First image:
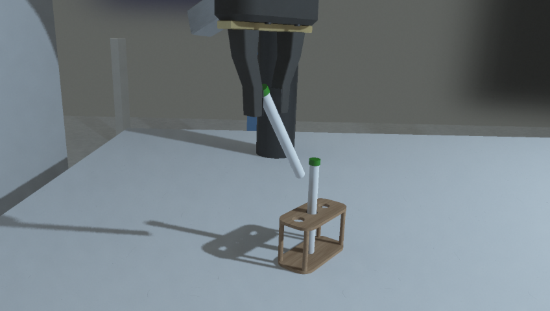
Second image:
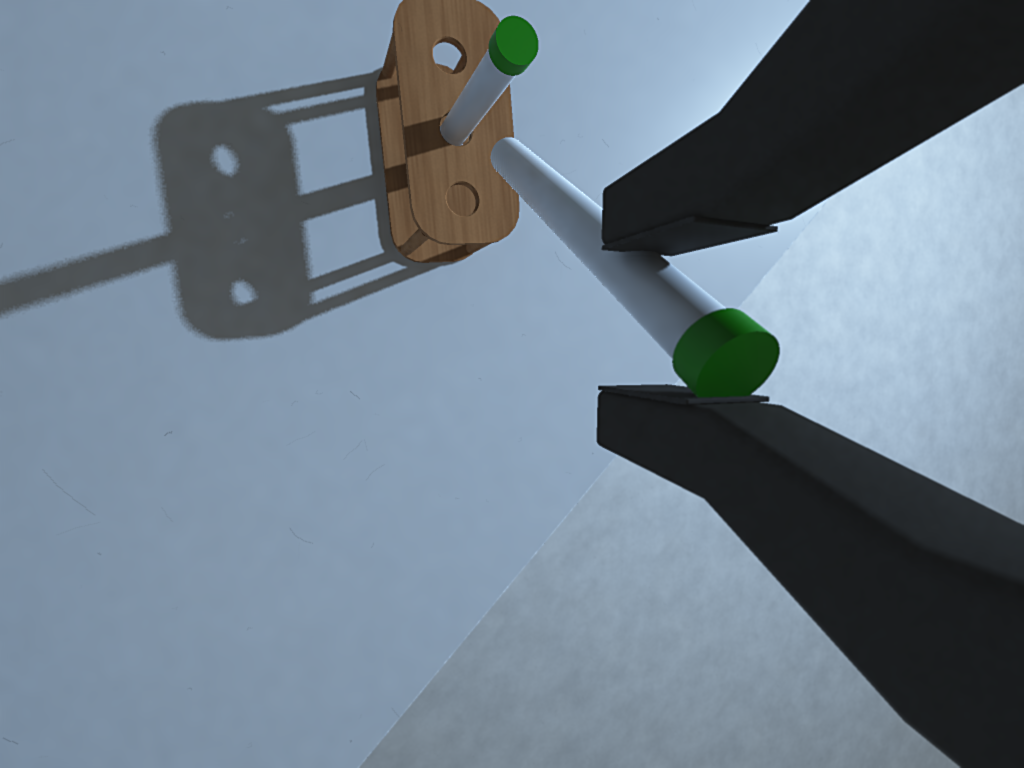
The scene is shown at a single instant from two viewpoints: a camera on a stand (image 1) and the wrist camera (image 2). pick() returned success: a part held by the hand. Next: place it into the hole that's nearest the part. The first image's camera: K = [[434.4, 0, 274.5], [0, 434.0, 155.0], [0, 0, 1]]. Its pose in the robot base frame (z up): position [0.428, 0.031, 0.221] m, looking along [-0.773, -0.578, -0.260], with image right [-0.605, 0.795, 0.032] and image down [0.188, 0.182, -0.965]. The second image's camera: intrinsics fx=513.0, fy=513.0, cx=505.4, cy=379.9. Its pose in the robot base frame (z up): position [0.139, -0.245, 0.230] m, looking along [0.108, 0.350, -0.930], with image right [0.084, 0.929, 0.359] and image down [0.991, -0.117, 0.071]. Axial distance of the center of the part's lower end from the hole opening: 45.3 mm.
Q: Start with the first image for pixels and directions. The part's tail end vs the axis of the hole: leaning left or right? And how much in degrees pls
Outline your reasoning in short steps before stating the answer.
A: Tip at (300, 175)
50 mm back along its center line: (282, 136)
If it were straight, that would be at (302, 124)
The difference has a component of 19.2 px left
At about 1.09 px/mm, that's 19.2 / 1.09 = 17.6 mm
Its tail end leans asin(17.6 / 50) = 21° that way, so its tip points right
=> Left, 21°
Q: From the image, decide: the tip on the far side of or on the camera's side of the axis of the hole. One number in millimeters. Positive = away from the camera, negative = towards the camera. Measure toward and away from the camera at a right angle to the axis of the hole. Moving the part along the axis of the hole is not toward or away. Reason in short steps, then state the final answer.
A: The first image: tip at (300, 175), hole at (298, 219)
The second image: tip at (506, 155), hole at (462, 199)
Let g be the gap along the axis, d the offset away from the first image's camera, and s the offset to the right in the first image
s ≈ -0.3 mm
In the first image it looks 41.9 mm out along the axis: 0.92 g + 0.39 d = 41.9
In the second image it looks -0.7 mm across the axis (down is positive): -1.0 d + 0.09 s = -0.7
Solving: g = 45.3 mm, d = 0.7 mm
=> 0.7
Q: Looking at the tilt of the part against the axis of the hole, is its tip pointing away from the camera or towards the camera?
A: Away
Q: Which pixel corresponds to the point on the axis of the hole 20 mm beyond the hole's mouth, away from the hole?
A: (299, 200)
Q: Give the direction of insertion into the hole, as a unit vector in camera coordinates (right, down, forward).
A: [-0.03, 0.97, 0.26]
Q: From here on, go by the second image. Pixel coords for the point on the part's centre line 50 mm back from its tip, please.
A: (576, 220)
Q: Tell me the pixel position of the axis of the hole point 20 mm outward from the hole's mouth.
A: (480, 183)
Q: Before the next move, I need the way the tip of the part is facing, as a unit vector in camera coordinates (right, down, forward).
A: [-0.28, -0.59, 0.75]
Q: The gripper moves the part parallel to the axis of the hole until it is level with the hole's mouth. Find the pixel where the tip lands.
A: (460, 198)
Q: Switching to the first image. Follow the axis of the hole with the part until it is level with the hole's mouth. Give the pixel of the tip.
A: (298, 218)
